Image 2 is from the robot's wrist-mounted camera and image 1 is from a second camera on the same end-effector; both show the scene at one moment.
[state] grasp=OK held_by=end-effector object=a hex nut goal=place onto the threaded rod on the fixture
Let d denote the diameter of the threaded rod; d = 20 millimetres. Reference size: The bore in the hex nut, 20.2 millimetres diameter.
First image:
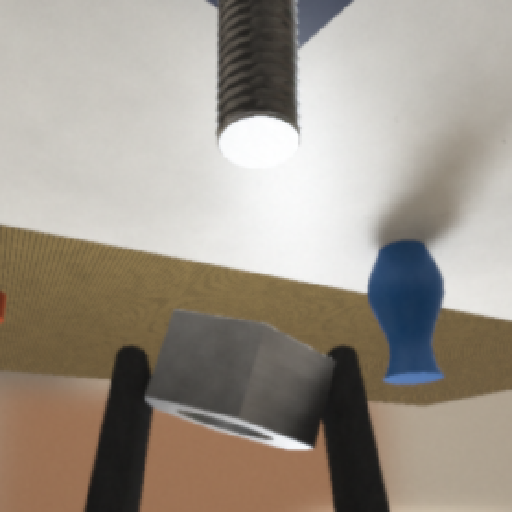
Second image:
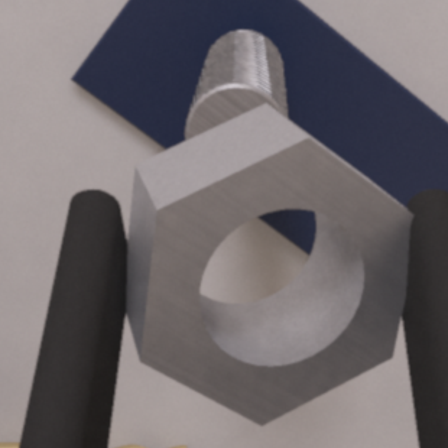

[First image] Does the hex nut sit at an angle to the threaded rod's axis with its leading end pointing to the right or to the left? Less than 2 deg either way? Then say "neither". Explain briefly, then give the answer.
Leading end at (248, 345)
10 mm back along its center line: (234, 391)
If it were straight, that would be at (248, 393)
The difference has a component of 14.0 px to the left
At about 5.02 px/mm, that's 14.0 / 5.02 = 2.8 mm
Its tail end leans asin(2.8 / 10) = 16° that way, so its leading end points to the right
Answer: Right
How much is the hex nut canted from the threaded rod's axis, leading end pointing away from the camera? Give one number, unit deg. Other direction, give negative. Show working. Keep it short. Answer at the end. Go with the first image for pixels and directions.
If it were straight, the hex nut would be seen about 75° from end-on
It's seen about 76° from end-on
Its tail end leans 76 - 75 = 1° further from the camera, so its leading end points nearer to the camera
Answer: -1
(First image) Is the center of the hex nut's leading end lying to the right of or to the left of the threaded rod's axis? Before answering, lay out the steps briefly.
Leading end at (248, 345), threaded rod at (259, 144)
Gap along the axis ≈ 47.6 mm
Pushed straight on, it lands at (247, 143)
Its miss has a component of 11.8 px to the left
Scale that way ≈ 4.38 px/mm
Offset = 11.8 / 4.38 = 2.7 mm
Answer: Left
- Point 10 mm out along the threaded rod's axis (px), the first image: (259, 182)
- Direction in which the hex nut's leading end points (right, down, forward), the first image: [0.28, -0.93, 0.24]
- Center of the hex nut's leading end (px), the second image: (246, 236)
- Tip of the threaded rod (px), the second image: (236, 134)
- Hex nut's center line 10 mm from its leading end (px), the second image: (267, 265)
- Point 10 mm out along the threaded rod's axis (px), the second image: (235, 150)
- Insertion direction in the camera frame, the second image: [0.00, -0.35, 0.94]
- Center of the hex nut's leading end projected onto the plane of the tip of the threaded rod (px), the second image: (251, 134)
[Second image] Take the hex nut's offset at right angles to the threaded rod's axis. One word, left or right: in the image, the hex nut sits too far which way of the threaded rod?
right
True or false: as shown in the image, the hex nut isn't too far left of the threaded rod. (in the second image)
True
